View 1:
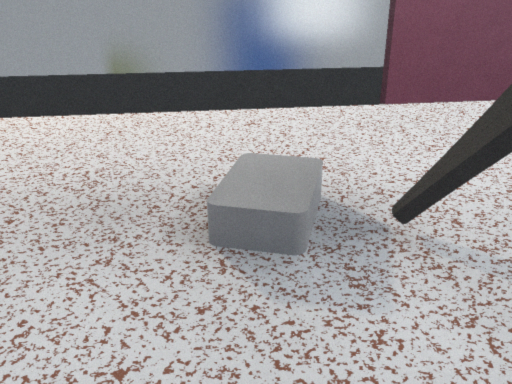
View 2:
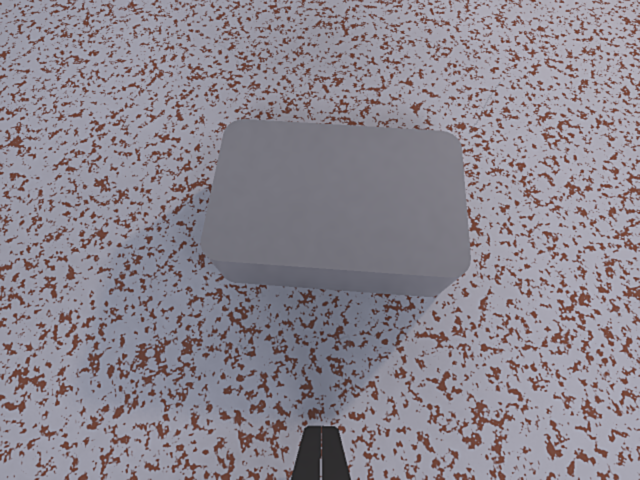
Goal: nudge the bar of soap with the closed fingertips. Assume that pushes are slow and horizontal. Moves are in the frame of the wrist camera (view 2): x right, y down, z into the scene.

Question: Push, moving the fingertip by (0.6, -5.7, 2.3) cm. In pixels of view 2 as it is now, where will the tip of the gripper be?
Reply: (337, 231)

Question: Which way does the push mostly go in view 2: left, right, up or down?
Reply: up

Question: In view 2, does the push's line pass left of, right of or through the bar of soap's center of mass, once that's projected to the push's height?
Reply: Through it

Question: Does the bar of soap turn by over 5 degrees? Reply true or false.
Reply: false
